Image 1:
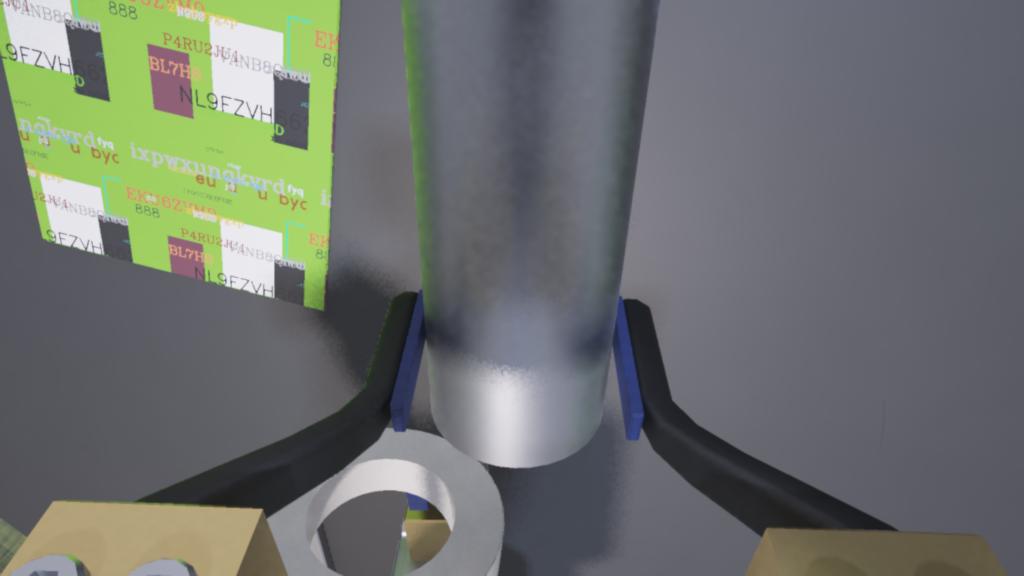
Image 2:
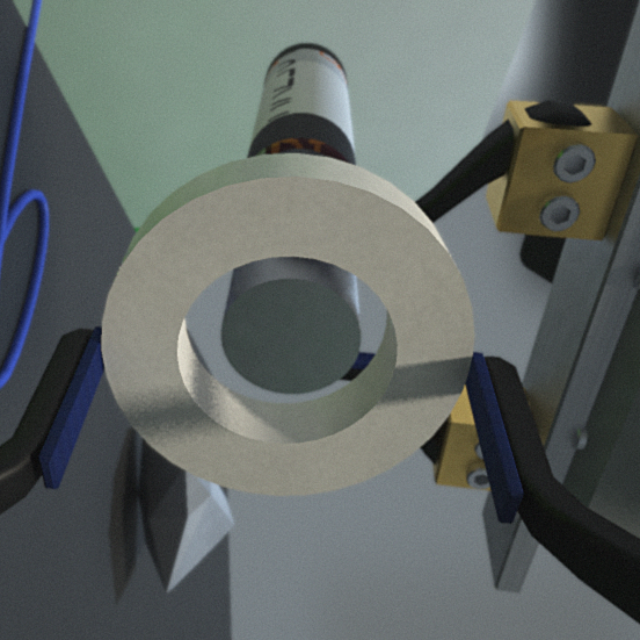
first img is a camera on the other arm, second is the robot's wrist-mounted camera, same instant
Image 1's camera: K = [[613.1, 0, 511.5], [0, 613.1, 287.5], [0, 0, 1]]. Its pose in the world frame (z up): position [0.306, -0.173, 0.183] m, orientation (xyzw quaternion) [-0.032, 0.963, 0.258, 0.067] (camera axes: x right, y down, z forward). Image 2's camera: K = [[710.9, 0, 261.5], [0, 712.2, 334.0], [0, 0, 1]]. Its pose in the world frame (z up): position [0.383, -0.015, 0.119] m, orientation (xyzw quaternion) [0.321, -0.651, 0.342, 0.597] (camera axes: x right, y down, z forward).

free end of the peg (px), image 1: (517, 399)
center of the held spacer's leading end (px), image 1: (381, 513)
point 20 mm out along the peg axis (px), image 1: (514, 492)
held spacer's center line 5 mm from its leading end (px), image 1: (382, 533)
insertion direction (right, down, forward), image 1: [0.02, -0.83, -0.55]
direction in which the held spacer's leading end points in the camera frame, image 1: [0.09, -0.86, -0.50]
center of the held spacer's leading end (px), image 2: (285, 321)
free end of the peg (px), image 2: (290, 339)
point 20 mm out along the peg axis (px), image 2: (285, 416)
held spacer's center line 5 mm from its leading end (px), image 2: (286, 342)
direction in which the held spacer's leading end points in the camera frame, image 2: [0.01, -0.51, 0.86]
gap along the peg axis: 28 mm
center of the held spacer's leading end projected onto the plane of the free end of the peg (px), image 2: (292, 221)
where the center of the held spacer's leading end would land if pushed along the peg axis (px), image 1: (362, 390)
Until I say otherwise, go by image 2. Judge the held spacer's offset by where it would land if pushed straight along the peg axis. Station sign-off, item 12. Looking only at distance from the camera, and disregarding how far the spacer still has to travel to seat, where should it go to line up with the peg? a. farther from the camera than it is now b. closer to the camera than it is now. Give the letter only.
a
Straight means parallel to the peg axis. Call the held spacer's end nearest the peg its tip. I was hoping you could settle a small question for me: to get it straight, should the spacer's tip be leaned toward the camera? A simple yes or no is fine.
Yes
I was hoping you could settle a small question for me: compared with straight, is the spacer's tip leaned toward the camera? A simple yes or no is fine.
No
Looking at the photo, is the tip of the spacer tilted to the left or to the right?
To the left.
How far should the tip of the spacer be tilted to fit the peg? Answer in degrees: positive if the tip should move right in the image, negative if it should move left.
+3°
